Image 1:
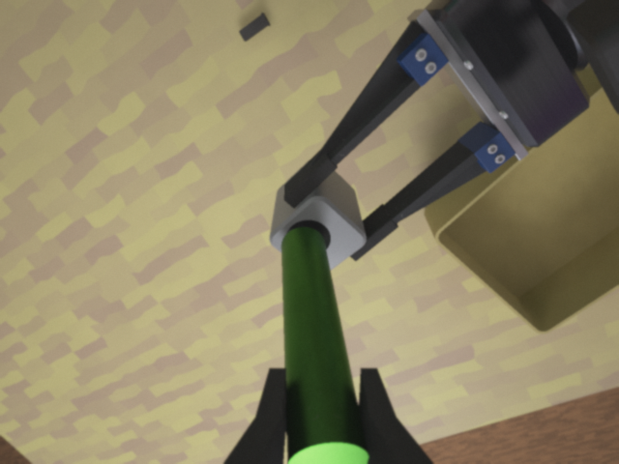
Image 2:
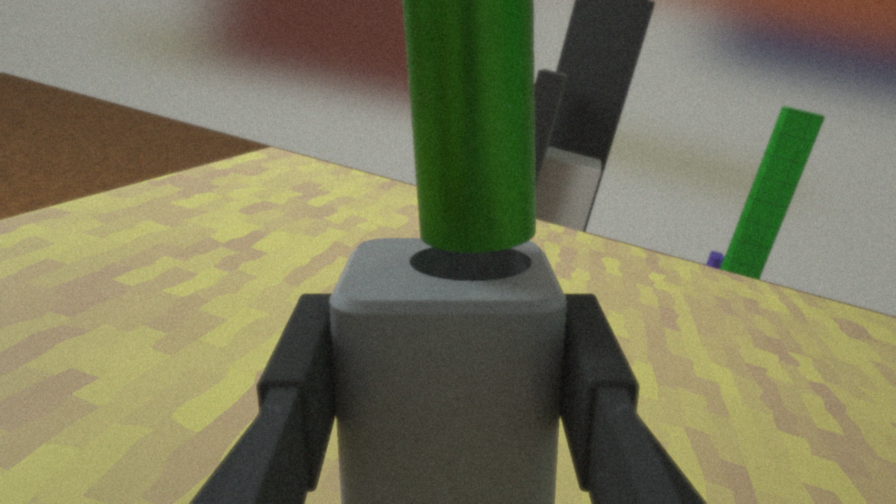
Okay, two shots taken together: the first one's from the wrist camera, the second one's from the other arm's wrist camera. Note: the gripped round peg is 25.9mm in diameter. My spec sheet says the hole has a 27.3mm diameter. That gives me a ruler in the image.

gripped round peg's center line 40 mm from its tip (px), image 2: [469, 45]
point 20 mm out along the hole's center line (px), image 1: [308, 259]
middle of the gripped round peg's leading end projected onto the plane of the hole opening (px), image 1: [303, 240]
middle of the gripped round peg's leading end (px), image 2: [477, 232]
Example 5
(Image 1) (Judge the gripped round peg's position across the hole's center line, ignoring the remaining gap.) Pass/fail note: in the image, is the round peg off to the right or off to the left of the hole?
Off to the left
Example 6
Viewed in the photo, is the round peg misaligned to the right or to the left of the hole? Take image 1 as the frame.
Left
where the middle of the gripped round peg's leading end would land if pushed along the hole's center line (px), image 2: [477, 256]
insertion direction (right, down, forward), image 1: [0.00, -0.54, 0.84]
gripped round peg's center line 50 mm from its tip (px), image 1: [310, 305]
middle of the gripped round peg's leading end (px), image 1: [303, 245]
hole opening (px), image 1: [308, 239]
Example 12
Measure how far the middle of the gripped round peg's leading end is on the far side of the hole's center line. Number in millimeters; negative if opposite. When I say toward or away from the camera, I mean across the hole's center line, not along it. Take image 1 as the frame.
0.8
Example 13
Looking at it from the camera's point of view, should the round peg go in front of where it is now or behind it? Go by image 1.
front
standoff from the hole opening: 5.8 mm
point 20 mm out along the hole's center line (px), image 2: [471, 171]
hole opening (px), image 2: [470, 260]
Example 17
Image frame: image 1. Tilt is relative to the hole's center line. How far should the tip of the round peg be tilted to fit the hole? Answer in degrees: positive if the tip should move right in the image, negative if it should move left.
+4.5°
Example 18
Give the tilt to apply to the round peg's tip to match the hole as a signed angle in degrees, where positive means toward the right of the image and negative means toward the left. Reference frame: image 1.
+4.5°
